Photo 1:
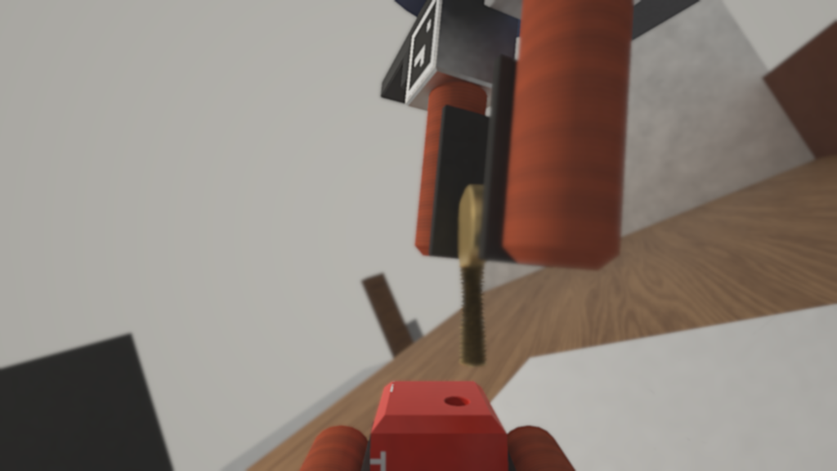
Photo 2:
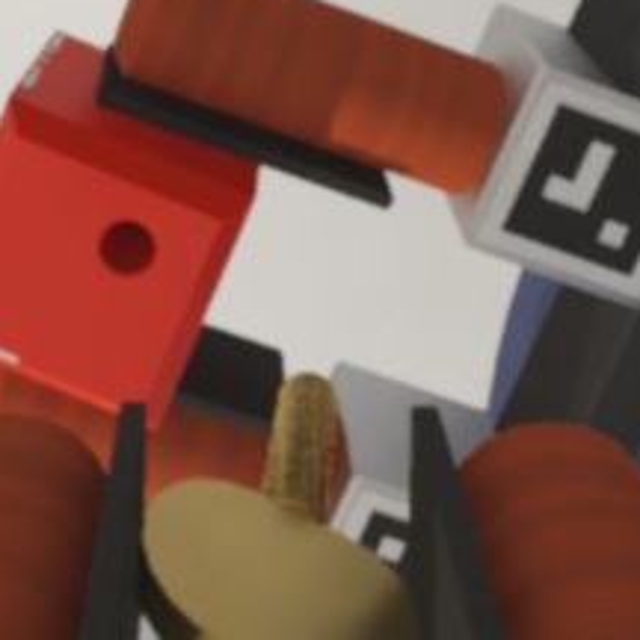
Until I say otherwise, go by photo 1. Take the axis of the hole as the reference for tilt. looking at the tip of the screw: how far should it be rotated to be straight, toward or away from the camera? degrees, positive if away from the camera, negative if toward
+4°

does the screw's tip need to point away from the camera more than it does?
yes

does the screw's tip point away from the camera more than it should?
no

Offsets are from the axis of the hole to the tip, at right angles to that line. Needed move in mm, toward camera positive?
-15.0 mm

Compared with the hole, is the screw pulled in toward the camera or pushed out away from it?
Pulled in

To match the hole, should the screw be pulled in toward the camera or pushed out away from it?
Pushed out

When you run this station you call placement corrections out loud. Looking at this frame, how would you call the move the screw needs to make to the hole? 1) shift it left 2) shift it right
1

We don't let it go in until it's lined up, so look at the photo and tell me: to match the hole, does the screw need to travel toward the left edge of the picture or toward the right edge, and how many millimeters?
Toward the left edge, 2.7 mm
